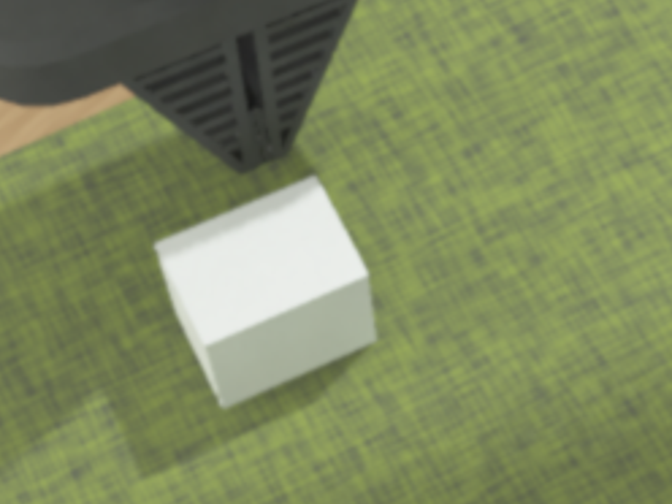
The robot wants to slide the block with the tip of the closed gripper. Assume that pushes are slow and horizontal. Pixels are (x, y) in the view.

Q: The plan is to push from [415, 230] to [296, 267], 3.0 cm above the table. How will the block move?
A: It slides along with almost no turn.
